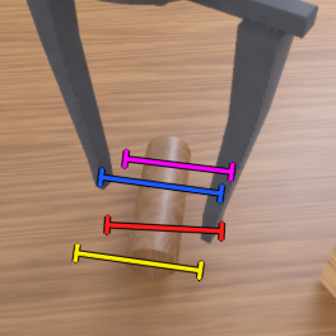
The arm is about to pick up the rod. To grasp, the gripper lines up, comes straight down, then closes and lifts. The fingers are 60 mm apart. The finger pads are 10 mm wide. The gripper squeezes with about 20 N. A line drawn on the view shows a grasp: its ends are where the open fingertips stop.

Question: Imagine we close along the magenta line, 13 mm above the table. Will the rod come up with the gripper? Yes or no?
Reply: Yes
